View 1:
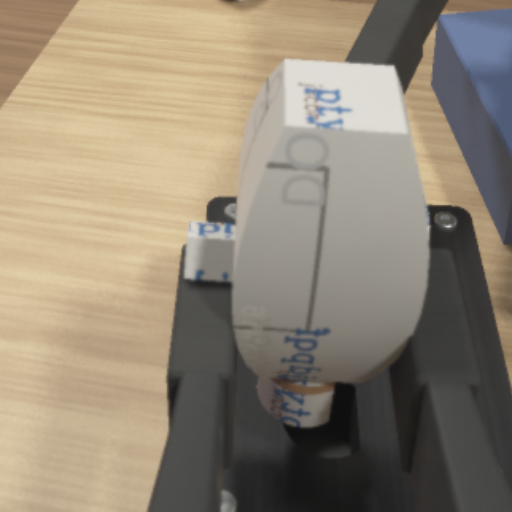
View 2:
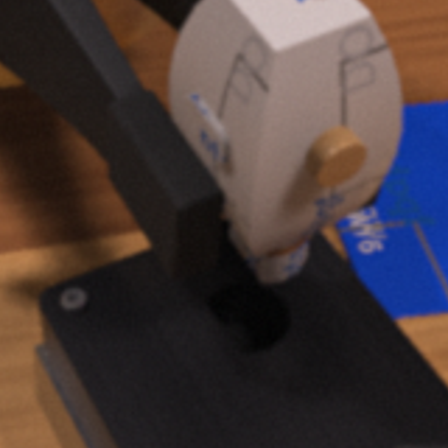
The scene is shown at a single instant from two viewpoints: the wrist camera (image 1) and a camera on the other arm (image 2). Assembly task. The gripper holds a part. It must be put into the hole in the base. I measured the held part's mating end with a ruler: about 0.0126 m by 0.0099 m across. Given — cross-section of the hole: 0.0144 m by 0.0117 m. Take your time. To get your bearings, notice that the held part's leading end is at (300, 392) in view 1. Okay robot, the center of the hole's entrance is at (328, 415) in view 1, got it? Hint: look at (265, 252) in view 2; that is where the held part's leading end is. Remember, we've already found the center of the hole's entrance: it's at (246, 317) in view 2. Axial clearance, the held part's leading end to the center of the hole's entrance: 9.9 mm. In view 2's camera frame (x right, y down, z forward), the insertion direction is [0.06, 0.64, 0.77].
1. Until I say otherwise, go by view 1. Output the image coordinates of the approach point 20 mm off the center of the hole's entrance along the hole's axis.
(340, 327)
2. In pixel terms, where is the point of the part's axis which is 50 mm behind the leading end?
(342, 98)
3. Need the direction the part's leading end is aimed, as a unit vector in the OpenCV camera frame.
[-0.06, 0.83, 0.55]
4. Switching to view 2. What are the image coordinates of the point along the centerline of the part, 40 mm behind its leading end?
(286, 63)
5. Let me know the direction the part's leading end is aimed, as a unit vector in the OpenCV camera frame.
[0.06, 0.59, 0.81]
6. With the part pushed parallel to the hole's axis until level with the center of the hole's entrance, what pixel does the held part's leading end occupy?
(261, 291)
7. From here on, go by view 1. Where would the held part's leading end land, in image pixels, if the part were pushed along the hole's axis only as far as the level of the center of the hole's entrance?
(296, 434)
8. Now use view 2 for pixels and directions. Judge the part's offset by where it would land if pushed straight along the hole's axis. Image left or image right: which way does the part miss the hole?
Image right
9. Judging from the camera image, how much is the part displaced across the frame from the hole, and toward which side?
2.2 mm toward the right
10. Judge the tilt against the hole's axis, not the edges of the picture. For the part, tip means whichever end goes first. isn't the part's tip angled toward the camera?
no
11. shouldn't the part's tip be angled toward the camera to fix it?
yes
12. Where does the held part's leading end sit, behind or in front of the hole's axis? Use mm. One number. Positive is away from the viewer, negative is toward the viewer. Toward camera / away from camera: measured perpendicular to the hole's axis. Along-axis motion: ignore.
5.6
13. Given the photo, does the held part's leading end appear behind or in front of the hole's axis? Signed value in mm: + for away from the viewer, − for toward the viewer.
5.6
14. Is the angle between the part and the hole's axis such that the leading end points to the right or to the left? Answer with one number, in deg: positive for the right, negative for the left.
0
